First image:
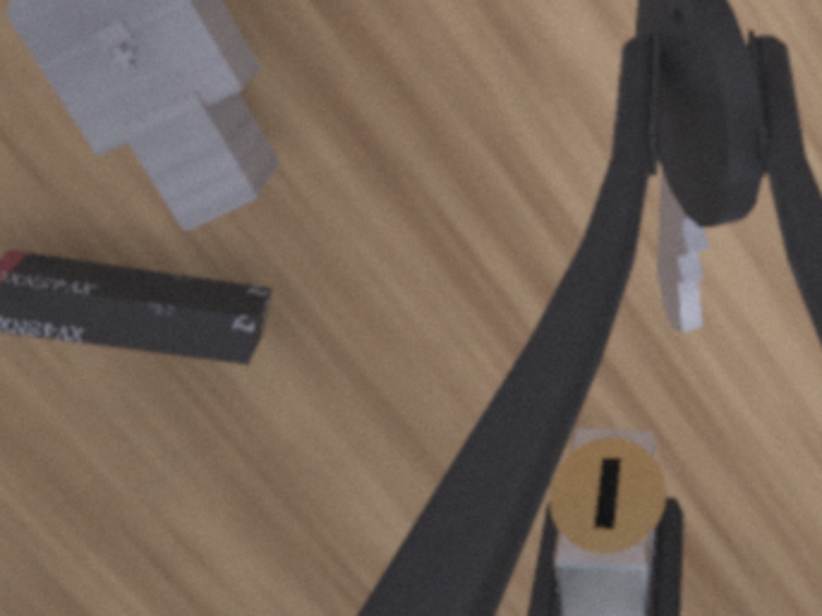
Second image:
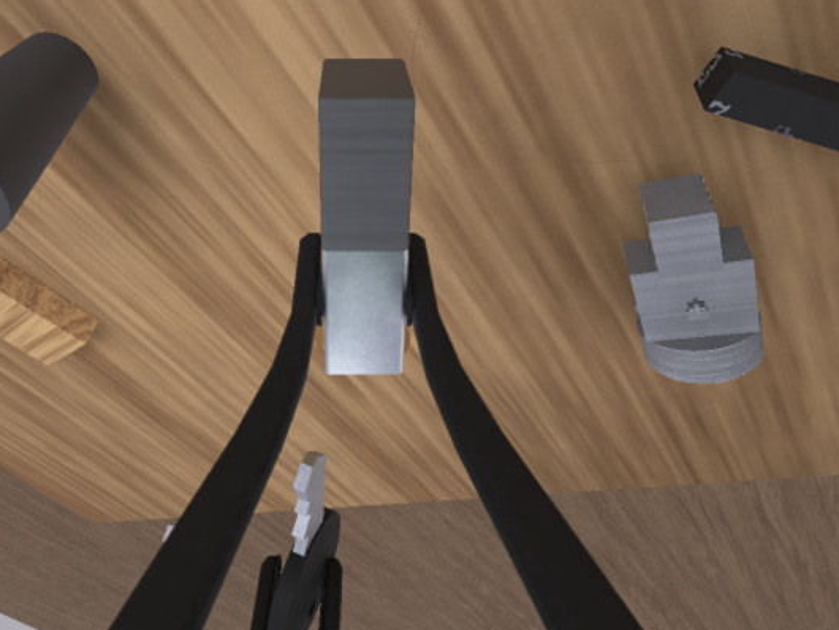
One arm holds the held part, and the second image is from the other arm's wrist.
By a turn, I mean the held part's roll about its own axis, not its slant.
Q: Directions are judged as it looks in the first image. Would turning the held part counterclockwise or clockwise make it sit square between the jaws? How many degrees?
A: 21° clockwise
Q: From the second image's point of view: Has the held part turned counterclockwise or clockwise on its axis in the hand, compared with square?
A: Clockwise
